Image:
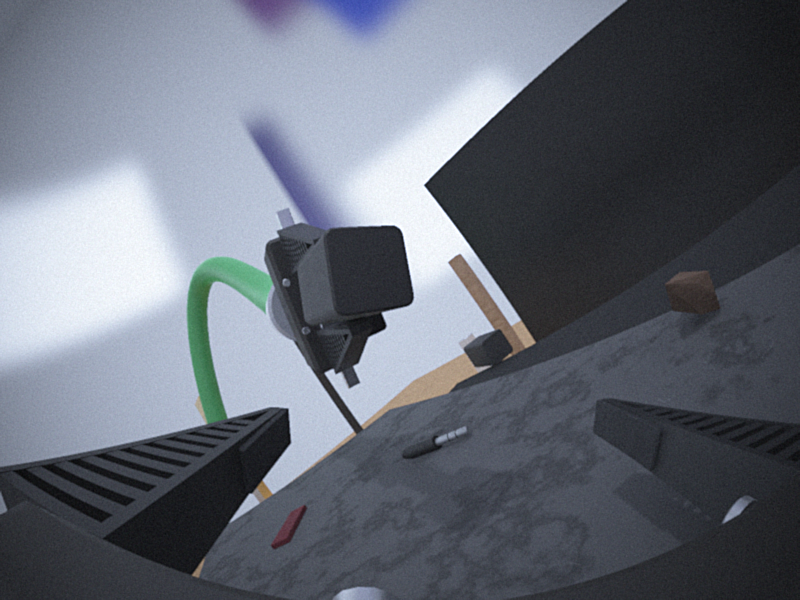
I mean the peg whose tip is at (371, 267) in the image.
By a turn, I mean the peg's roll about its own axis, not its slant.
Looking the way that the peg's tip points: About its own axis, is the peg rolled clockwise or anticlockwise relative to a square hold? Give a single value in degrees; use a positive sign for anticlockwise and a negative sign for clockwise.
14
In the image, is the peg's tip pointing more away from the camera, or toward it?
toward
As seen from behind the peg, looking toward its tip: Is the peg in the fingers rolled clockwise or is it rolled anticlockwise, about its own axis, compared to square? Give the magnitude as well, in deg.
anticlockwise, 14°
